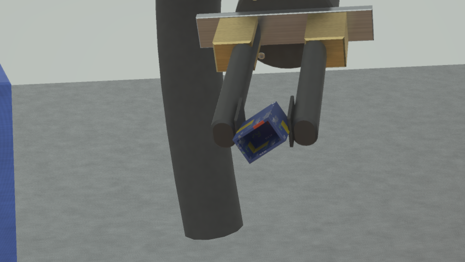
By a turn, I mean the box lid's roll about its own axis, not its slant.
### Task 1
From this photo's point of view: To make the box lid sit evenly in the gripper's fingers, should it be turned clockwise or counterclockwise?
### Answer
clockwise
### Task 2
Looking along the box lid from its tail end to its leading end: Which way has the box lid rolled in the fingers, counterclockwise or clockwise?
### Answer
clockwise
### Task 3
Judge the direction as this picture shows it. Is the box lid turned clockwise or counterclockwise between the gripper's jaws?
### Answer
counterclockwise
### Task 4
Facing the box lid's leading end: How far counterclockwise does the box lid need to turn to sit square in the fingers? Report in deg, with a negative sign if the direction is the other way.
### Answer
-31
